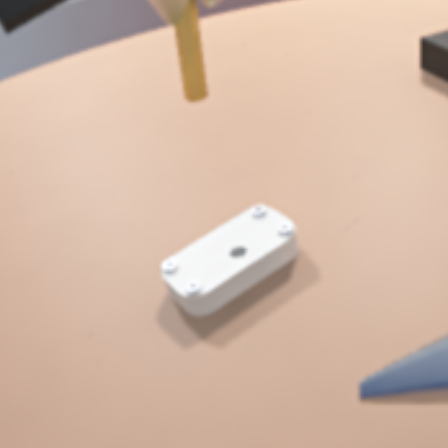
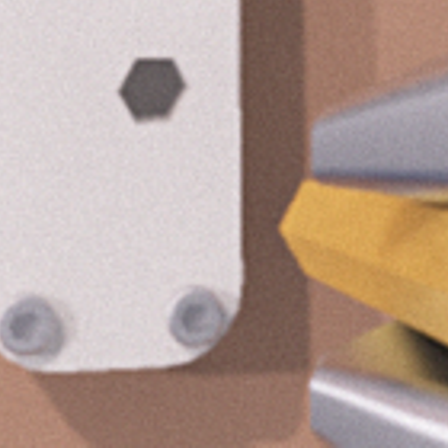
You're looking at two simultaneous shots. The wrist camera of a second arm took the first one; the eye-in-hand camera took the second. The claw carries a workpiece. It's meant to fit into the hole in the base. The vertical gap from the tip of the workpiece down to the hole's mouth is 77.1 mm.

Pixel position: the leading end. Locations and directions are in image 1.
(196, 98)
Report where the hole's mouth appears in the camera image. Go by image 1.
(238, 252)
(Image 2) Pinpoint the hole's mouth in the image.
(154, 90)
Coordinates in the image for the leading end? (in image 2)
(329, 226)
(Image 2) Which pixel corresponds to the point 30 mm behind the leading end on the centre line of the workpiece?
(414, 253)
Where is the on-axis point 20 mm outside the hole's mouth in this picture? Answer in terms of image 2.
(171, 107)
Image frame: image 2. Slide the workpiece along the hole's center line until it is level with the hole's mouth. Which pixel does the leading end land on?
(210, 119)
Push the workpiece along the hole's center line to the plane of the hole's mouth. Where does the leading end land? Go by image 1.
(240, 263)
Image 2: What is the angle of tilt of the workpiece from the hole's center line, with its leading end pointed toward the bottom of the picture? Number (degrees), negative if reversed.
6
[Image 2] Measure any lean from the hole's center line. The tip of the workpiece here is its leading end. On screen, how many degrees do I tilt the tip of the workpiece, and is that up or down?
6°, up
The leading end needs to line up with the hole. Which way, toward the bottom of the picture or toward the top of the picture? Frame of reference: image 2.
Up
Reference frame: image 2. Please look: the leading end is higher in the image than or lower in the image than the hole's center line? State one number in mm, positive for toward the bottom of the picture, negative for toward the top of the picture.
3.4
